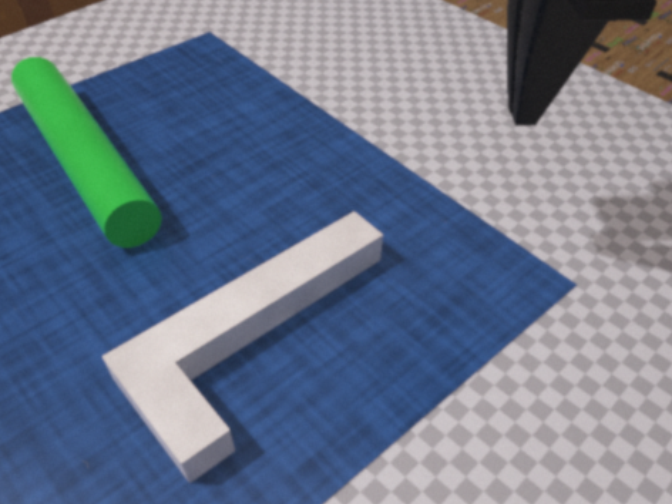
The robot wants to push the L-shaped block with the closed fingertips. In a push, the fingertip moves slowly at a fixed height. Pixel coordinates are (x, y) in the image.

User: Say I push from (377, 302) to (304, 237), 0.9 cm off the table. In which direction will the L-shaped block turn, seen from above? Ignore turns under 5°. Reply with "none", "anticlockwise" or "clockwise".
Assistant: anticlockwise
